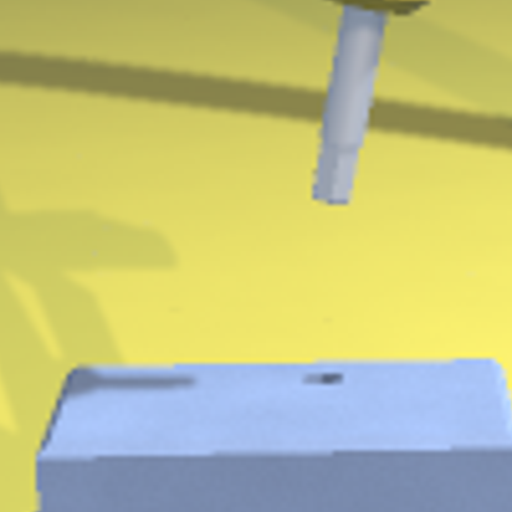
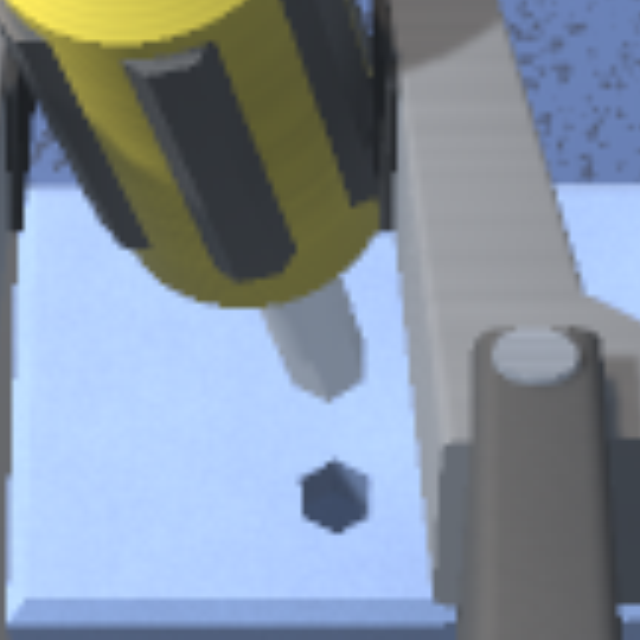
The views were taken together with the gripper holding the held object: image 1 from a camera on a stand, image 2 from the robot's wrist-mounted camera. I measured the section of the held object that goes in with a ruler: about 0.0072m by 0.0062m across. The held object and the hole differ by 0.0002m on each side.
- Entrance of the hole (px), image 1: [322, 378]
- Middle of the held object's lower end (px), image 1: [330, 200]
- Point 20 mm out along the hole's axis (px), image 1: [319, 262]
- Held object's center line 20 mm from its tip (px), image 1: [352, 81]
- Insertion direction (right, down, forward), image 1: [-0.01, 0.97, 0.25]
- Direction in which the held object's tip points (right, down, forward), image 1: [-0.20, 0.95, 0.22]
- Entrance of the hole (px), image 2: [336, 497]
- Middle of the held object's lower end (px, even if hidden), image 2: [329, 365]
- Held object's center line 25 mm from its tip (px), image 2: [279, 241]
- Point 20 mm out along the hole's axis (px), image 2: [345, 417]
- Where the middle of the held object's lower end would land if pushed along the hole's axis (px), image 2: [316, 492]
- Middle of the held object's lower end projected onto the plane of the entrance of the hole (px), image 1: [333, 379]
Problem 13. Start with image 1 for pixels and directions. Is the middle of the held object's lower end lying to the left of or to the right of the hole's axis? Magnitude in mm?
1.9 mm right
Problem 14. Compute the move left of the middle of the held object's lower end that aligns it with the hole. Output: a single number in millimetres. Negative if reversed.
1.9
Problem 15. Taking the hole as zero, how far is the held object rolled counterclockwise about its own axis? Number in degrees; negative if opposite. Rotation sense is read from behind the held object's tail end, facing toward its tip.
0.0
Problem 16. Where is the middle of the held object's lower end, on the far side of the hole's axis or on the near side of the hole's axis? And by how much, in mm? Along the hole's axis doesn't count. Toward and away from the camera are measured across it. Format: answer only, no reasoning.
0.5 mm to the near side
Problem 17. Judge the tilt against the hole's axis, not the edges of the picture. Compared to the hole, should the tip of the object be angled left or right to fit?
Right.
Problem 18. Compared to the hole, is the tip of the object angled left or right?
Left.
